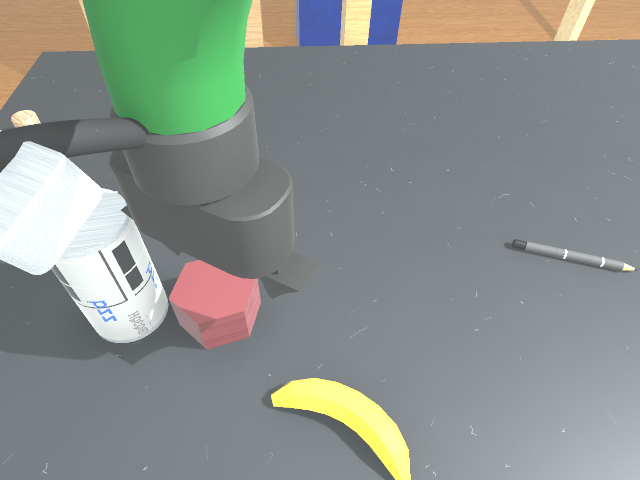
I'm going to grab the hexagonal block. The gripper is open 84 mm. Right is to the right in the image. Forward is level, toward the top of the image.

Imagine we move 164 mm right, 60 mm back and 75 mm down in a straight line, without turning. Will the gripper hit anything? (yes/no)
no
